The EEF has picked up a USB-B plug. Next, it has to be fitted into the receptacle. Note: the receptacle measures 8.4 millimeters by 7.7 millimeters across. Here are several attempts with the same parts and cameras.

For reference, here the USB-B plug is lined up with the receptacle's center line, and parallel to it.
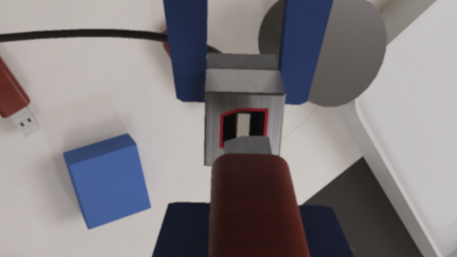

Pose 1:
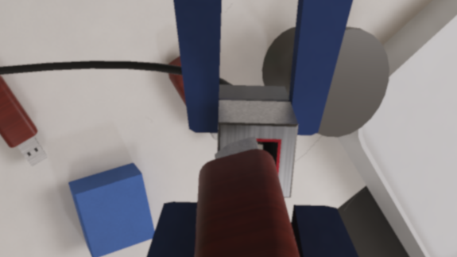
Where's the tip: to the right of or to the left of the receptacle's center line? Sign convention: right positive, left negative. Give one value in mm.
-2.8
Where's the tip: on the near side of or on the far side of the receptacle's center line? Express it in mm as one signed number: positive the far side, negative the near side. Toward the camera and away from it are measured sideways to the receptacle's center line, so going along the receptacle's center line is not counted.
-4.2
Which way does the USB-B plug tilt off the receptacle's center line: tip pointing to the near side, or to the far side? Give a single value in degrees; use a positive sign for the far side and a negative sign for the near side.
1.0
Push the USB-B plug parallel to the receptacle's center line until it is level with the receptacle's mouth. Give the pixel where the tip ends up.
[238, 142]

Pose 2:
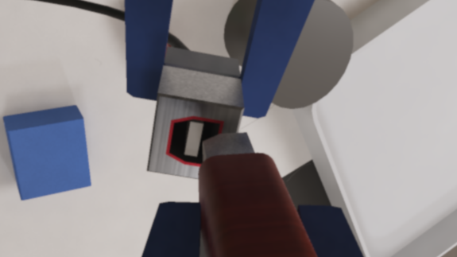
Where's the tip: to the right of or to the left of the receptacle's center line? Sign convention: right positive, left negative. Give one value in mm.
5.2
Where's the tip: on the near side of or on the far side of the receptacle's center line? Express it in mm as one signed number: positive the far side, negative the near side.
0.9
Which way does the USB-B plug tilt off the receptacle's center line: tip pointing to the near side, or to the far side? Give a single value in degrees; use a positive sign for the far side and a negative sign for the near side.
0.4
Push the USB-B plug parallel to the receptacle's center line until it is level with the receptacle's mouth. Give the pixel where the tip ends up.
[224, 146]

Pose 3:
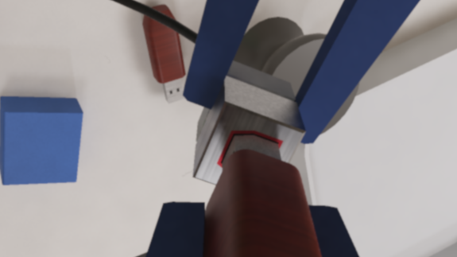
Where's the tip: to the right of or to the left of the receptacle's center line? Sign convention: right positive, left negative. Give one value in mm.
0.1
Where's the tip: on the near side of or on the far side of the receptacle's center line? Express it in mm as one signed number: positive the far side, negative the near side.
-0.1
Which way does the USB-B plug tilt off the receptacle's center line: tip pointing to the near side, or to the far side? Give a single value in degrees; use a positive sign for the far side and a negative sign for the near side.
-0.3
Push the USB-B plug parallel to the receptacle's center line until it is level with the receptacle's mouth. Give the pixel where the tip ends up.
[248, 155]

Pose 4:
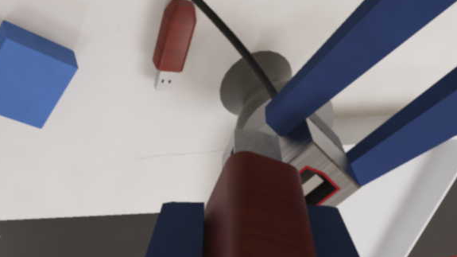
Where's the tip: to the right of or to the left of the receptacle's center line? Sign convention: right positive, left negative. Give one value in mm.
-8.9
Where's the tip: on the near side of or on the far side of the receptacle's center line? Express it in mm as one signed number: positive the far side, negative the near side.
-16.4
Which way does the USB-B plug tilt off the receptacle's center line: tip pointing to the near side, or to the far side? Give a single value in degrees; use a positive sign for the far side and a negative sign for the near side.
-5.8
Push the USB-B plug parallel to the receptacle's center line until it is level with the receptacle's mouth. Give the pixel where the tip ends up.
[246, 123]

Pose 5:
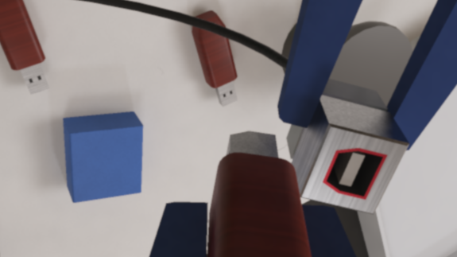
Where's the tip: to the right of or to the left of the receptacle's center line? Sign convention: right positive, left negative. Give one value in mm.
-16.1
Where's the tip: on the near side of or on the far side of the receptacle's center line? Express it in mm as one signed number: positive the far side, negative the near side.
-9.9
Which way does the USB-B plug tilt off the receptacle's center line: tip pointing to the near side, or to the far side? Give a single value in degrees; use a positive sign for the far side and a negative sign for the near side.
-2.2
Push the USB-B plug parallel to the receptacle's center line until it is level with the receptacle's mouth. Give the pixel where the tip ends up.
[248, 146]

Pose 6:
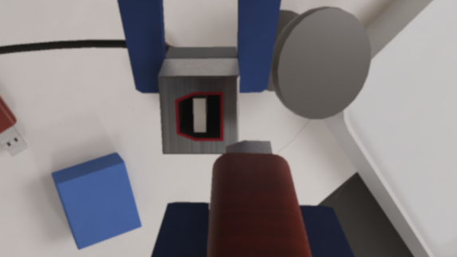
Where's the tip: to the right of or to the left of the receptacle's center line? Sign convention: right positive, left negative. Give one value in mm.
8.3
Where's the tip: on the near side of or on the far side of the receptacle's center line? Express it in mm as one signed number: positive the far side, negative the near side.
4.5
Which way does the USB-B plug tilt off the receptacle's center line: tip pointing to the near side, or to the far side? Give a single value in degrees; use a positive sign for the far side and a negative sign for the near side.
0.0
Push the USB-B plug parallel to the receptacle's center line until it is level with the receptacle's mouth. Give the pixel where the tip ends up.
[244, 139]
